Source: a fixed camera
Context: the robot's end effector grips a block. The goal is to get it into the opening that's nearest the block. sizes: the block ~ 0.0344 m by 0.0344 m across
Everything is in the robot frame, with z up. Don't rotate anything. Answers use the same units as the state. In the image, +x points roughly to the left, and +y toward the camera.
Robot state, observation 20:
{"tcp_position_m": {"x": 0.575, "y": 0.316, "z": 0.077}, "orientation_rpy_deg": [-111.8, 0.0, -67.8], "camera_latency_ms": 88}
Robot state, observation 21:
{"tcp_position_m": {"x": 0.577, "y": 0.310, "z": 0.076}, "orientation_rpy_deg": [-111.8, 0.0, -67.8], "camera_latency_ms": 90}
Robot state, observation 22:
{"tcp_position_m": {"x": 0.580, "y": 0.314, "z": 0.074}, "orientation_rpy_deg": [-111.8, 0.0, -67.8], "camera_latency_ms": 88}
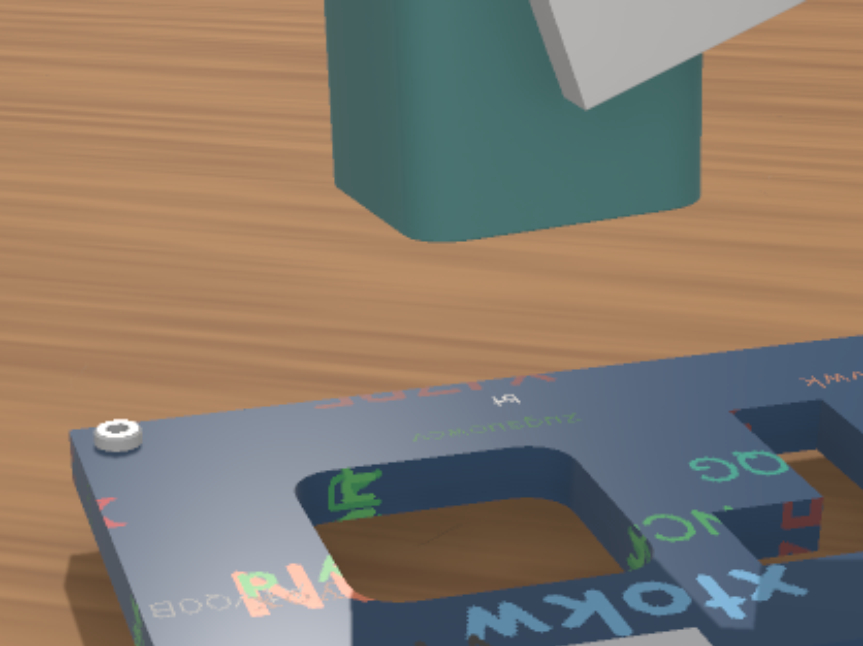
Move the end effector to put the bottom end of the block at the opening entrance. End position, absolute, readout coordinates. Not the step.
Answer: {"x": 0.584, "y": 0.330, "z": 0.040}

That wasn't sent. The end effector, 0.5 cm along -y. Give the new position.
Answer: {"x": 0.580, "y": 0.309, "z": 0.074}

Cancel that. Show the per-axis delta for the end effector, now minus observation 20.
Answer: {"x": 0.005, "y": -0.002, "z": -0.003}
